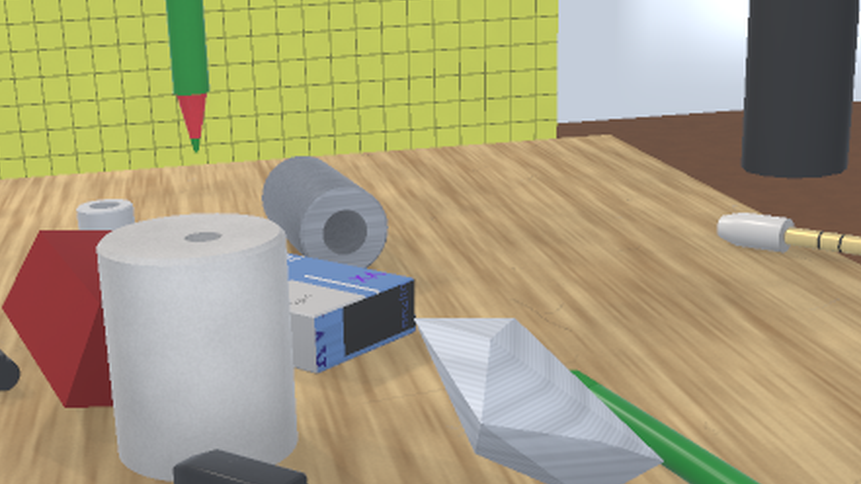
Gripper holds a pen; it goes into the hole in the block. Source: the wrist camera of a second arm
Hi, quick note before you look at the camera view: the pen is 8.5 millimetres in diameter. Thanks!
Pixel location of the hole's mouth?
(203, 236)

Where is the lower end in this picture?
(196, 152)

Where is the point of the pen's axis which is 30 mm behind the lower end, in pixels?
(186, 22)

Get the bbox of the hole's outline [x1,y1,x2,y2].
[184, 232, 222, 241]

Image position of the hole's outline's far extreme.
(202, 232)

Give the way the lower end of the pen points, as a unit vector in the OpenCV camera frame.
[0.05, 0.95, 0.32]

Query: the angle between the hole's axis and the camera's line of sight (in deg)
76°

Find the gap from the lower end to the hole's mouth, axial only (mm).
20.5 mm

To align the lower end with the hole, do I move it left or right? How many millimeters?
0.0 mm

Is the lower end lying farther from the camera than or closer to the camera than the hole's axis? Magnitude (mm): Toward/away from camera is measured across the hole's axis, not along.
farther, 0.1 mm
